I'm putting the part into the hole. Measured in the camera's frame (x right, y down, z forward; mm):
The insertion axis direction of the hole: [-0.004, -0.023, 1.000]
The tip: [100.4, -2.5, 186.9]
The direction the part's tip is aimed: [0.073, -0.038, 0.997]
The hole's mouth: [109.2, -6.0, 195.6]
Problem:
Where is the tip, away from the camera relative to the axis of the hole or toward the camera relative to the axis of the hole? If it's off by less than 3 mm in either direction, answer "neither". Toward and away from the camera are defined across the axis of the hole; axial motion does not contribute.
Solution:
toward
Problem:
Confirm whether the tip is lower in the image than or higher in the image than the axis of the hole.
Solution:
lower
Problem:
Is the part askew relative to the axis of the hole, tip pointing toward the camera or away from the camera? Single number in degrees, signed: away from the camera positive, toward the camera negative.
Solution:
4
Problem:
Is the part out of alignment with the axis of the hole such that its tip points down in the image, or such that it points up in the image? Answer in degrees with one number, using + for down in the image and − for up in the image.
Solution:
-1
